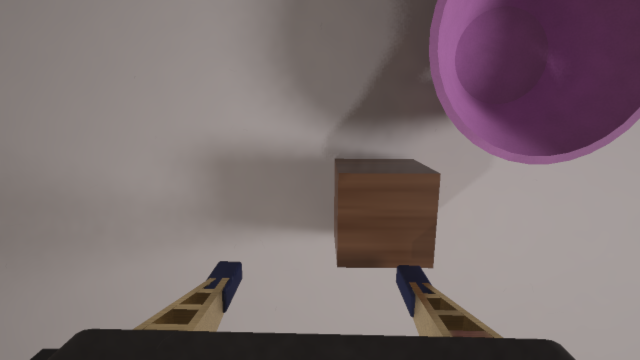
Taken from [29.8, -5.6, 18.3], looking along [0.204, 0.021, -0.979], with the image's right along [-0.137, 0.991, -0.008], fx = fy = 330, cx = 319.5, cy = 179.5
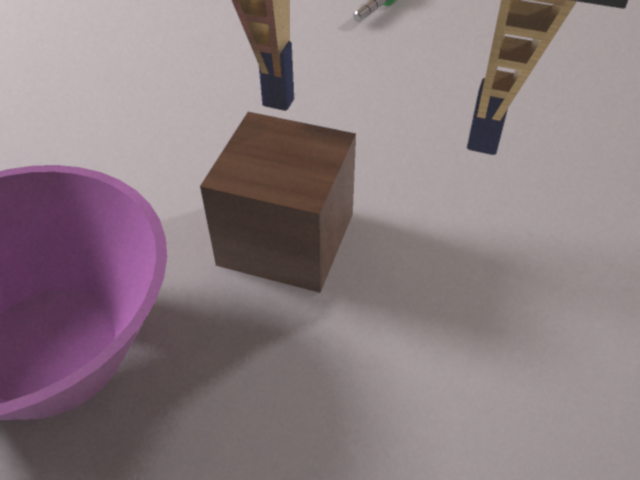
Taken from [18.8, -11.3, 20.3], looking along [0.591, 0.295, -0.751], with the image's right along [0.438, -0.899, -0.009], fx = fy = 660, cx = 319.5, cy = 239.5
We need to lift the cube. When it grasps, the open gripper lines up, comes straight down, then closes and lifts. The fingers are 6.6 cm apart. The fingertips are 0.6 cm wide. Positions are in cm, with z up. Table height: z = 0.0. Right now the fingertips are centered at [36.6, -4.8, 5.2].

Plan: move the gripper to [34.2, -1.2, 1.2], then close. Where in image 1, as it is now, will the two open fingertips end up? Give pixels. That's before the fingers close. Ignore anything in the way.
[330, 204] and [453, 206]

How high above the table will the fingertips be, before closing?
1.2 cm

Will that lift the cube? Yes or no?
Yes

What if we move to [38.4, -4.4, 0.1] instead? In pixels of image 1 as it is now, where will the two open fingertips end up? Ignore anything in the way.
[266, 258] and [377, 261]

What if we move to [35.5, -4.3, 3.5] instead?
[262, 233] and [402, 236]

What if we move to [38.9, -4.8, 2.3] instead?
[251, 284] and [376, 287]

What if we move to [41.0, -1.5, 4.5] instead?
[305, 356] and [442, 359]

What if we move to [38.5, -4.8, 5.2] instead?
[238, 310] and [387, 314]

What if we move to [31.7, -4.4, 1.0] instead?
[276, 149] and [402, 152]

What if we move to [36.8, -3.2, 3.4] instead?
[283, 262] and [419, 265]

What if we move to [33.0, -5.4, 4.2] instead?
[241, 182] and [392, 185]
